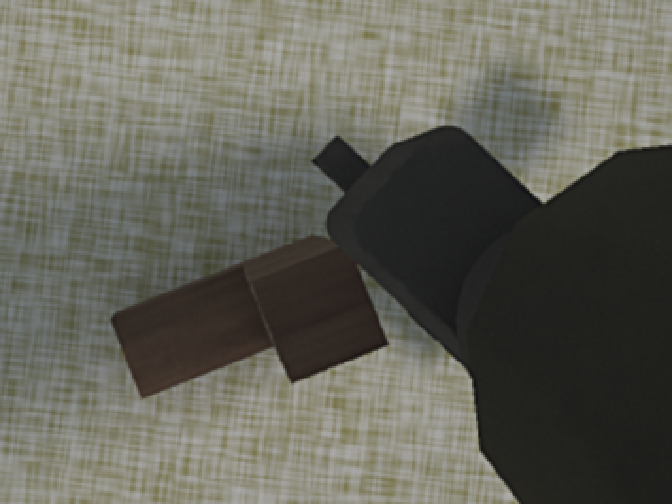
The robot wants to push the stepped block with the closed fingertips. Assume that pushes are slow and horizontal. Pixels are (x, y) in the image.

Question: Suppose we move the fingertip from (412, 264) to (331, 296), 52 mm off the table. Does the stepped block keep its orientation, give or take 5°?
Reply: Yes
